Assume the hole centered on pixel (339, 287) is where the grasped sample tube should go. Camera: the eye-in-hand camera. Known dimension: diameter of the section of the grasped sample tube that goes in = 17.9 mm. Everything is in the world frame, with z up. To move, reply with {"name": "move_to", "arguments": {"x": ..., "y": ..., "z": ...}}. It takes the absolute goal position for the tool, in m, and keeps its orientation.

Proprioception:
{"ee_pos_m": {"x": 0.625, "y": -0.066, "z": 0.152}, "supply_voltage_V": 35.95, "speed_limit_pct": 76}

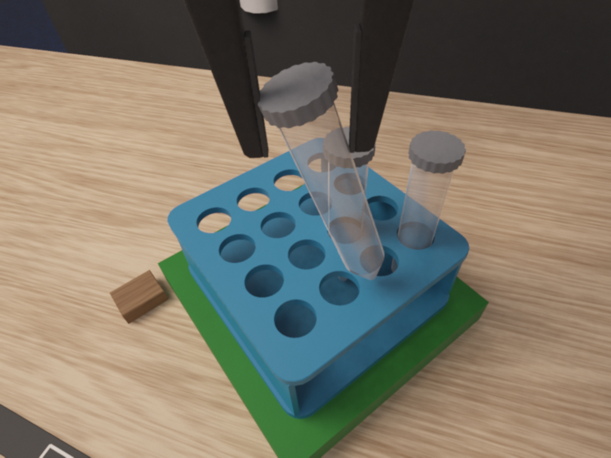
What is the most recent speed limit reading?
76%

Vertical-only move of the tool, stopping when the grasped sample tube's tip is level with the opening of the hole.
{"name": "move_to", "arguments": {"x": 0.625, "y": -0.066, "z": 0.146}}
